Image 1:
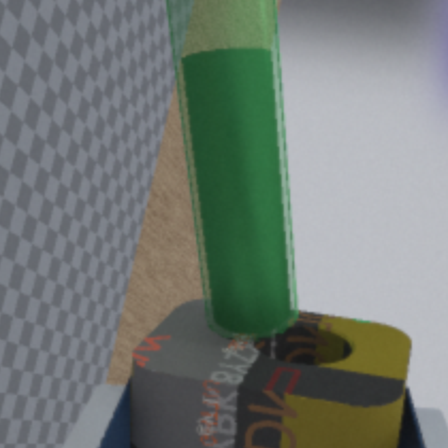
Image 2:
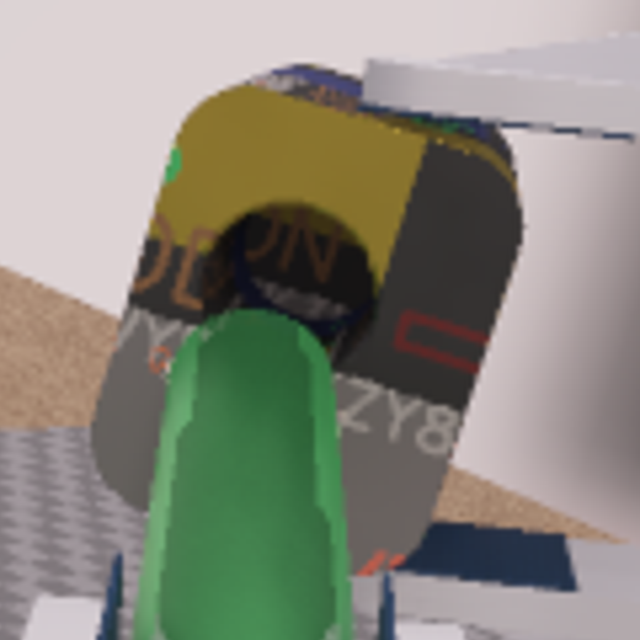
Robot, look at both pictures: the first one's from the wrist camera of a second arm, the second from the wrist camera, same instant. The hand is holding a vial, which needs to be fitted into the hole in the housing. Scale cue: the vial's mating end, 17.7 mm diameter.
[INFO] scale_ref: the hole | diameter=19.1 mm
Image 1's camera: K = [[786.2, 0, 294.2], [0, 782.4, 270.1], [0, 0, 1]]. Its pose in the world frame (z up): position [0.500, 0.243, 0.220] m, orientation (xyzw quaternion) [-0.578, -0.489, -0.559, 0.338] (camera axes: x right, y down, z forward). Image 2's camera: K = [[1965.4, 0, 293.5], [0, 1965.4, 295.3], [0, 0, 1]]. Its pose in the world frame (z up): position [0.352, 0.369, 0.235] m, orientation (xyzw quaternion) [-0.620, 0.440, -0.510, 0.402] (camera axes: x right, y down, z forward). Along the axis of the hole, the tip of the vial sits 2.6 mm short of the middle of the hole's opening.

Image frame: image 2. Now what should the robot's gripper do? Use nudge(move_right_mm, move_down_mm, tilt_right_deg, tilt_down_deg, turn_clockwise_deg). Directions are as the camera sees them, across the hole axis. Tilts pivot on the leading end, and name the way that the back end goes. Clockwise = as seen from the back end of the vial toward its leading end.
nudge(3.6, -9.6, -6, -9, 0)
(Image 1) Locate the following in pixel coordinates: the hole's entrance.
(302, 342)
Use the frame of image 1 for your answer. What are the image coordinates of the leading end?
(252, 320)
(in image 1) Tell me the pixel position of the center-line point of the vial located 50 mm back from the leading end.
(226, 57)
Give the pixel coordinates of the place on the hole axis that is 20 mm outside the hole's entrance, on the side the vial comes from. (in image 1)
(312, 242)
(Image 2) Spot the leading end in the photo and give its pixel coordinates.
(251, 384)
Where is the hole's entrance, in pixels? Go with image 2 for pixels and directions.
(286, 293)
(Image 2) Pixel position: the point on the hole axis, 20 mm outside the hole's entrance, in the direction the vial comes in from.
(266, 324)
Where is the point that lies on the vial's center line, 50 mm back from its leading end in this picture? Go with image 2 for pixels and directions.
(244, 596)
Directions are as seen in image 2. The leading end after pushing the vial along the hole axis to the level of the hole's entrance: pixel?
(253, 379)
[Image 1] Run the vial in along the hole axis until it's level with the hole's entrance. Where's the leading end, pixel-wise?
(252, 332)
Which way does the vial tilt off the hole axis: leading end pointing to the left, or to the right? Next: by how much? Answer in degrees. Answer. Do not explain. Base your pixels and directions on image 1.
Right, 8°
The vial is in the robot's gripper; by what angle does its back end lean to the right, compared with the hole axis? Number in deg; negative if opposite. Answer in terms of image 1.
-8
